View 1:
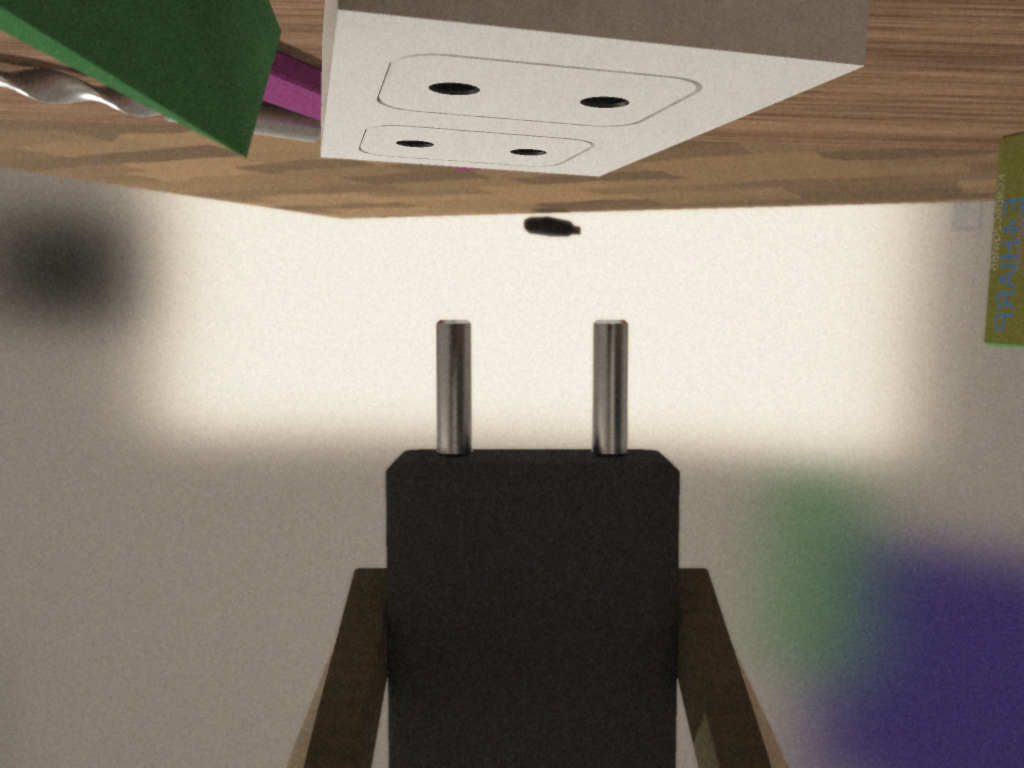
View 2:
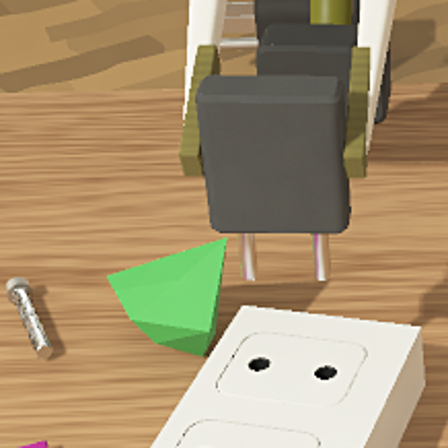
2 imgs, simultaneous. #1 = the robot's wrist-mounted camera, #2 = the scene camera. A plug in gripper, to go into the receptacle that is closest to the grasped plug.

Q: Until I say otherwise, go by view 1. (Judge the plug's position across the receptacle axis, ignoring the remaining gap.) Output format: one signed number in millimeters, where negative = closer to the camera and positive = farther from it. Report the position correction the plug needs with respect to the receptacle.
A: 3.7

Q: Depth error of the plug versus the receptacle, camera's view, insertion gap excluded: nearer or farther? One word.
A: nearer

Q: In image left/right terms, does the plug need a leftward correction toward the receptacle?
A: Yes

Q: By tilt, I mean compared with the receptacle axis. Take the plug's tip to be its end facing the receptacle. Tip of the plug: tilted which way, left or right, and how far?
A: 2° to the left

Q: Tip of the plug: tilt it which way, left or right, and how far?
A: 2° to the right

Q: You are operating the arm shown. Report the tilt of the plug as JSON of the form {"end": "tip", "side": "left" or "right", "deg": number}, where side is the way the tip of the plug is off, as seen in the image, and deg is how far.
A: {"end": "tip", "side": "left", "deg": 2}
